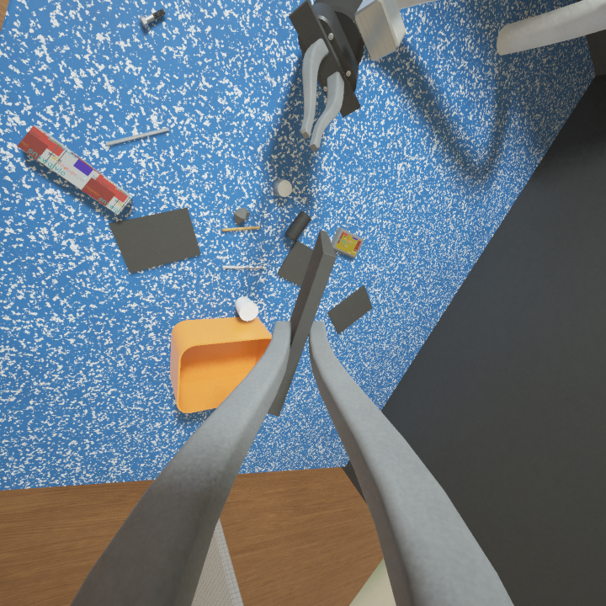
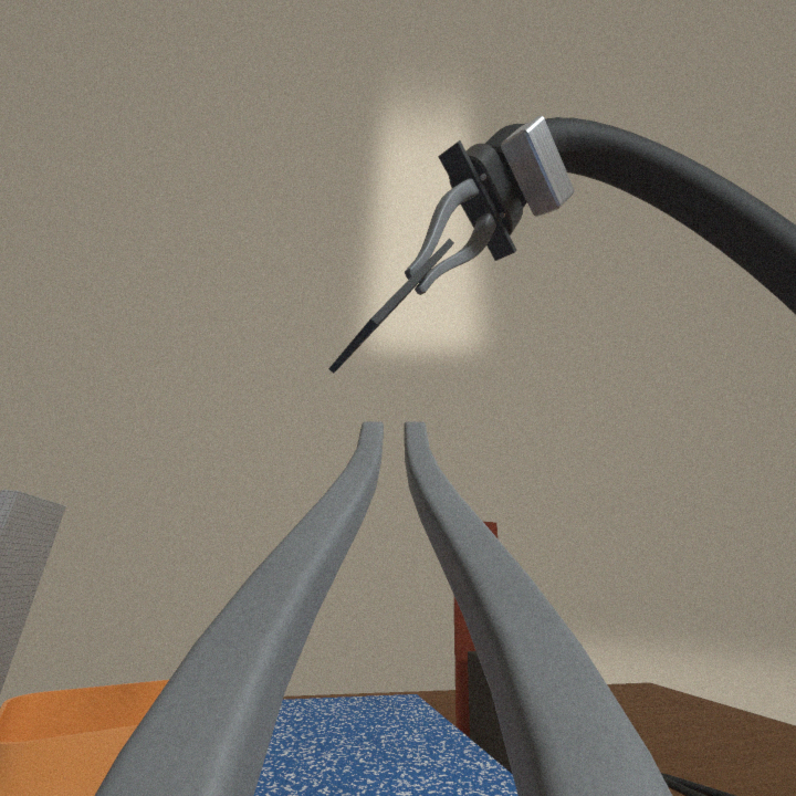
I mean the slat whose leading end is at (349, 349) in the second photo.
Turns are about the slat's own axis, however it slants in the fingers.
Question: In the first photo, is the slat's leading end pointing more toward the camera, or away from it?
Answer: Away
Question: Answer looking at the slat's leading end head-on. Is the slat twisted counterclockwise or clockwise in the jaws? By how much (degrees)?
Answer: Counterclockwise, 18°
